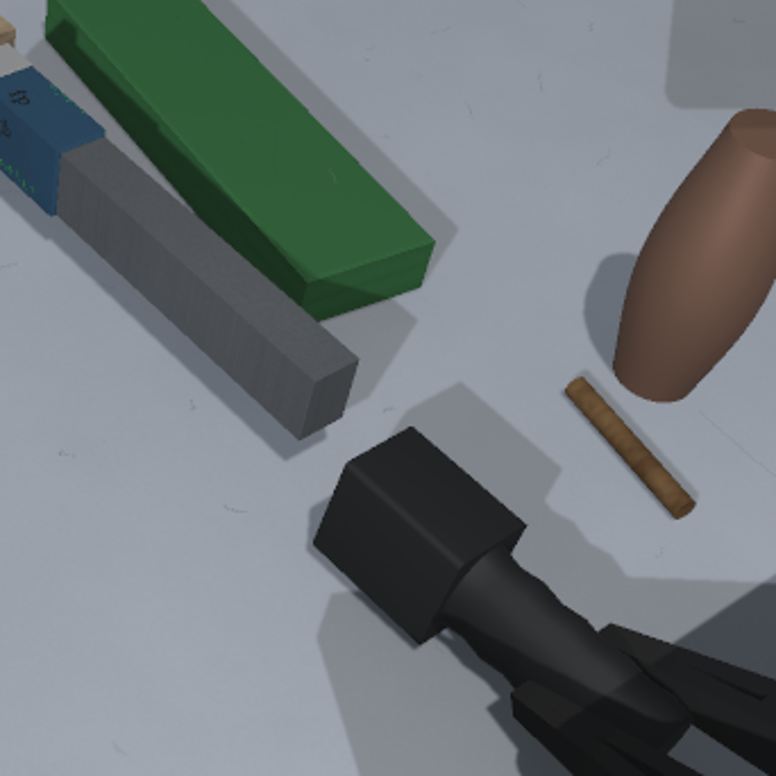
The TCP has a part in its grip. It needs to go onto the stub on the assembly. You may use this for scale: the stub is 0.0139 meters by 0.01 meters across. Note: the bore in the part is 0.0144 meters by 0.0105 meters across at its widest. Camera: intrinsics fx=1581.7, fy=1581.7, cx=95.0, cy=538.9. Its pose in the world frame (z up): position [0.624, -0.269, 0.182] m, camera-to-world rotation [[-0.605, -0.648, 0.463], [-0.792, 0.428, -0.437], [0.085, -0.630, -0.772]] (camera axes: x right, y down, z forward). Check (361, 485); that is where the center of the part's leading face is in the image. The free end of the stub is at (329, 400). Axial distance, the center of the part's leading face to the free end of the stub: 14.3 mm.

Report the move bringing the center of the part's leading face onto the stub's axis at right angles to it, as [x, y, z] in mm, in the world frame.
[0.0, -4.8, 4.5]

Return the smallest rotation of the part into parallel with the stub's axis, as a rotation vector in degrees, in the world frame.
[0, 2, -2]

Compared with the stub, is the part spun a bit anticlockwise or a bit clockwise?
clockwise

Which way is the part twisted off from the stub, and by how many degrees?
Clockwise, 4.7°

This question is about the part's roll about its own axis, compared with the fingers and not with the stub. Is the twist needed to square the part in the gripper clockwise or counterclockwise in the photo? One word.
counterclockwise

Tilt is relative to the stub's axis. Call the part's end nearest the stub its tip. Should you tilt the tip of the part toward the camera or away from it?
away

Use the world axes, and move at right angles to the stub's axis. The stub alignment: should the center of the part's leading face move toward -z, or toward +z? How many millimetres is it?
+z, 4.5 mm

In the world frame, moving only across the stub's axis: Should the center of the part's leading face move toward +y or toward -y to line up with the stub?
-y
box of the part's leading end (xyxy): [309, 423, 414, 546]
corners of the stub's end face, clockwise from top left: (315, 382), (359, 358), (342, 417), (299, 441)
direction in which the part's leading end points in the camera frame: [-0.63, -0.65, 0.42]
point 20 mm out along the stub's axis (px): (413, 476)
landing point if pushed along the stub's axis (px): (302, 430)
